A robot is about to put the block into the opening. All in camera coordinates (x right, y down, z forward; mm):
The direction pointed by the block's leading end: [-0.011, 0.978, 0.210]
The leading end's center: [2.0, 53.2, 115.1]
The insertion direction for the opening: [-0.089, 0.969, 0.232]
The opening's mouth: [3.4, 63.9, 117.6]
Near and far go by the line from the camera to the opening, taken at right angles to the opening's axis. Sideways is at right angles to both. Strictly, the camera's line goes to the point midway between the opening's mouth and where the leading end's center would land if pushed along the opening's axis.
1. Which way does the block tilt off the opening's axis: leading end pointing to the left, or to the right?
right

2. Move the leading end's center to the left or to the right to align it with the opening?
right

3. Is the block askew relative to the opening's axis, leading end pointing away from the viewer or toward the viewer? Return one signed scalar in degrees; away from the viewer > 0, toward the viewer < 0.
-1
